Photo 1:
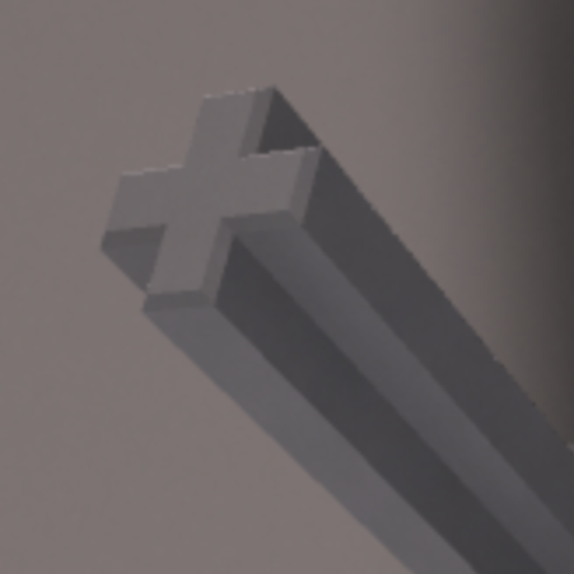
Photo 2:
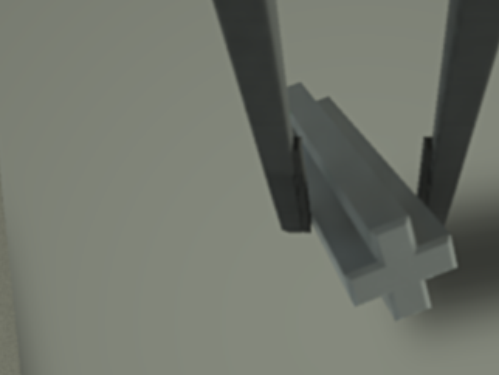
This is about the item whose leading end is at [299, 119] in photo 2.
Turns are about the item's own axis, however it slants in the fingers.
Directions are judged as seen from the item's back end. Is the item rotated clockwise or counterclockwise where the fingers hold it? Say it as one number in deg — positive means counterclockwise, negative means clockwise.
15.3
